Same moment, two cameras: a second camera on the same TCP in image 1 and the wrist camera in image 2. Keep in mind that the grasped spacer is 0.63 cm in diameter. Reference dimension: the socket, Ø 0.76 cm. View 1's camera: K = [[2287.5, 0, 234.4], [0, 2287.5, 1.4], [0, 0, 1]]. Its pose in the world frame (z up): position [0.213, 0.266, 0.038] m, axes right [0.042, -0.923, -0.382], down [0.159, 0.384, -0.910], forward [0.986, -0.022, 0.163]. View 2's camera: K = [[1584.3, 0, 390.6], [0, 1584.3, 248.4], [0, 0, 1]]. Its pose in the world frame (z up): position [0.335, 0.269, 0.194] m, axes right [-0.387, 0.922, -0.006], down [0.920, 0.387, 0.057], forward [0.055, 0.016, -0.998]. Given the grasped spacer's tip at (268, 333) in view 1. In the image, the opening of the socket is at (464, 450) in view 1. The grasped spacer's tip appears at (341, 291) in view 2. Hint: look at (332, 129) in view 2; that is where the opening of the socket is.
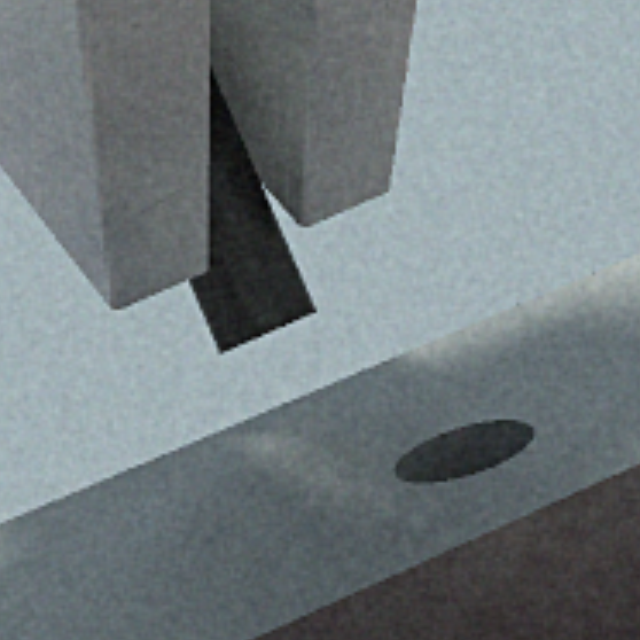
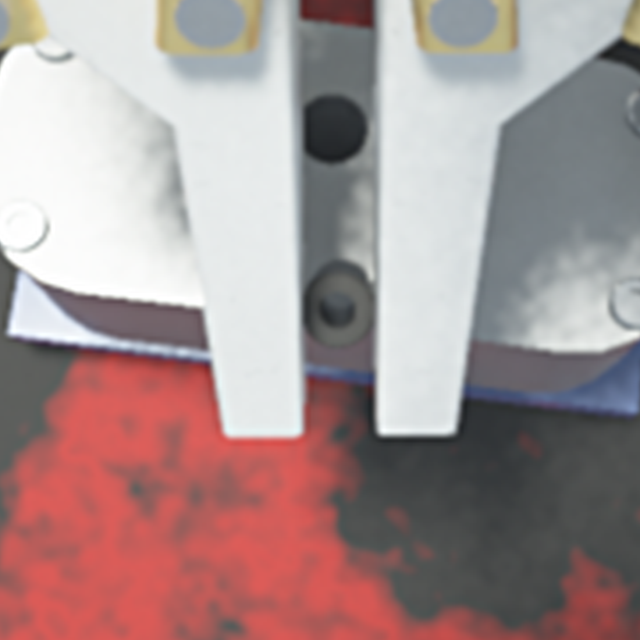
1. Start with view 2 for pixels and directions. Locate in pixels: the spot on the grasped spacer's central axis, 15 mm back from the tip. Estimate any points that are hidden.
(339, 303)

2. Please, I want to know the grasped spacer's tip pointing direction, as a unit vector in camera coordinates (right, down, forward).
[-0.02, -0.04, 1.00]

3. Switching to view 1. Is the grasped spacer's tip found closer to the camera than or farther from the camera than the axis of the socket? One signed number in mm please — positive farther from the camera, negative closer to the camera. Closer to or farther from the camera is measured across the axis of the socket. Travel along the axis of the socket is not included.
16.0

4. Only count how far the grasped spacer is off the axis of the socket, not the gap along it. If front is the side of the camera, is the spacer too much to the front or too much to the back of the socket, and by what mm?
Too much to the back, 16.0 mm.

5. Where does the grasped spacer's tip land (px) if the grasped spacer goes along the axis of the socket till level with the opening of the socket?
(294, 411)

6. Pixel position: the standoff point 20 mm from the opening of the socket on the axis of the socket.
(349, 90)

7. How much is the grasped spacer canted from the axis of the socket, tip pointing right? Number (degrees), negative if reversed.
6

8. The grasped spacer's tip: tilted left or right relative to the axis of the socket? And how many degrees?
6° right

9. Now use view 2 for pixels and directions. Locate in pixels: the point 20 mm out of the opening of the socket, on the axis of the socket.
(330, 61)

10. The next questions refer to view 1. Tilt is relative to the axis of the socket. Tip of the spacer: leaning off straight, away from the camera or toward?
Toward

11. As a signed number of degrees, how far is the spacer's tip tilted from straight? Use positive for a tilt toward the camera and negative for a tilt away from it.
+15°

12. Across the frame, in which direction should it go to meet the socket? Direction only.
right

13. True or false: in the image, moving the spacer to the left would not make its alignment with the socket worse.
False

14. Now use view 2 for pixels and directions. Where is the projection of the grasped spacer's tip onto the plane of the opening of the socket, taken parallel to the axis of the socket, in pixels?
(341, 301)

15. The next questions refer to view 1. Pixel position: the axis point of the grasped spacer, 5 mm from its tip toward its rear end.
(234, 254)
